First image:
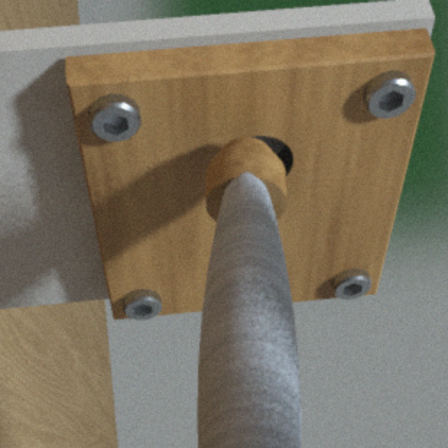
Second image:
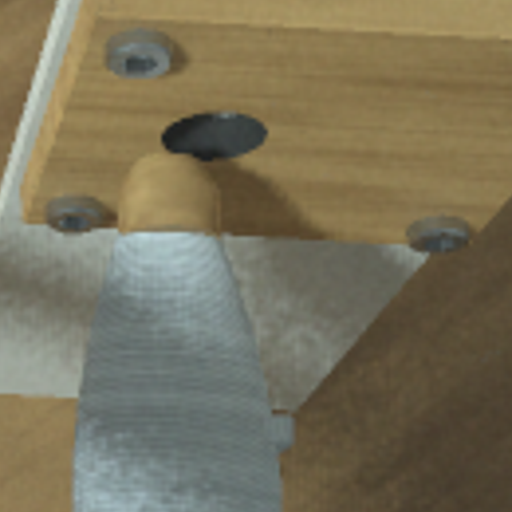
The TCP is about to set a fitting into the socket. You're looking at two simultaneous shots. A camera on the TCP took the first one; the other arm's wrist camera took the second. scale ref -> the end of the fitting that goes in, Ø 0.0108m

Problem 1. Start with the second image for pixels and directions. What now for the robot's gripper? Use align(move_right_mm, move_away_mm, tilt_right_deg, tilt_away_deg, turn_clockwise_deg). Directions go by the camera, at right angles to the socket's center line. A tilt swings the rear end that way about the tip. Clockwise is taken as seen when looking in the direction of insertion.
align(5.1, -0.7, 1, -7, 0)
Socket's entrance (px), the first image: (255, 164)
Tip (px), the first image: (245, 156)
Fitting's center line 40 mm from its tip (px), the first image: (248, 411)
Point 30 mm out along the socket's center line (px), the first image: (287, 337)
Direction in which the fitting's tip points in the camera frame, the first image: [0.00, -0.86, 0.51]
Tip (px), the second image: (167, 164)
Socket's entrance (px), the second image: (213, 136)
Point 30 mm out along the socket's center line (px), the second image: (230, 397)
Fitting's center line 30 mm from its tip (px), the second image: (174, 436)
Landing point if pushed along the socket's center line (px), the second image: (166, 142)
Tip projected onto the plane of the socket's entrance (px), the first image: (242, 141)
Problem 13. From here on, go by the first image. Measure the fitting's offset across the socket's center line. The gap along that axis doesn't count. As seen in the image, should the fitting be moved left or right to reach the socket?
Right
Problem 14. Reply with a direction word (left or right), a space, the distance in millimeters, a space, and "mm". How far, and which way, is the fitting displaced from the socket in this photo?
left 1.2 mm
